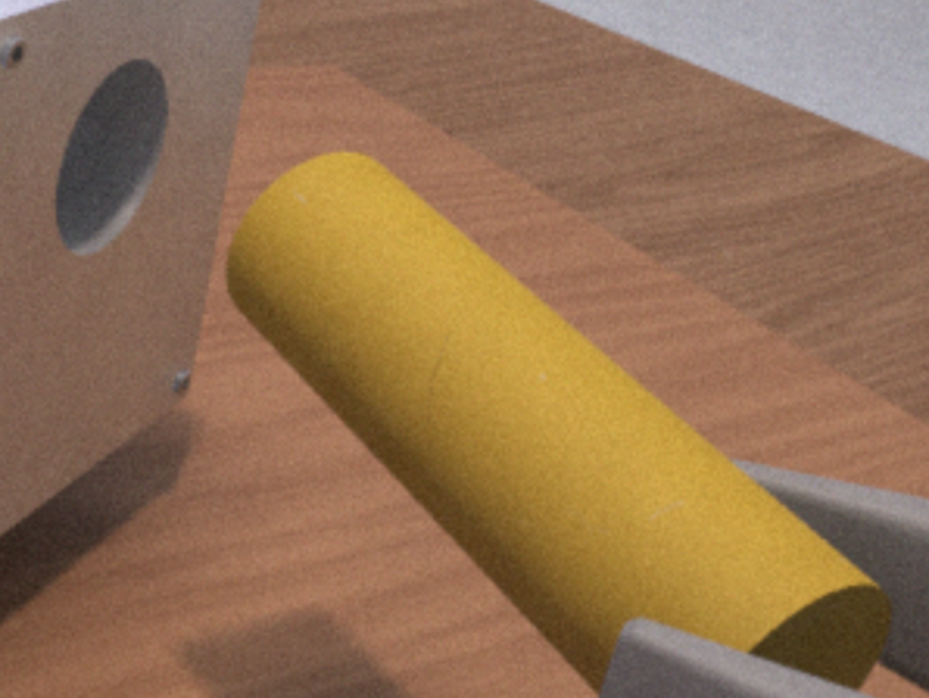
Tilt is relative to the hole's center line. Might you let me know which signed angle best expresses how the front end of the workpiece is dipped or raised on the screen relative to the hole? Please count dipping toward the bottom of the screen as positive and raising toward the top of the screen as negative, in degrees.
-17.5°
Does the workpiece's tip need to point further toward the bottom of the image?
Yes
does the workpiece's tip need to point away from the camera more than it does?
no
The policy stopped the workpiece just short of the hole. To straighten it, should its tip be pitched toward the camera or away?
Its tip should be pitched toward the camera.
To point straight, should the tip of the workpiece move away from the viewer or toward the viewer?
toward
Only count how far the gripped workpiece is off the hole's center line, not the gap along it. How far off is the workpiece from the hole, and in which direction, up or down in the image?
1.3 mm down
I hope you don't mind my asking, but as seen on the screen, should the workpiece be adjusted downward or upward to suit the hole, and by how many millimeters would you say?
Upward, 1.3 mm
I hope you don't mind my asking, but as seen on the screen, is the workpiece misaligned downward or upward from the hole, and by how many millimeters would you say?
Downward, 1.3 mm
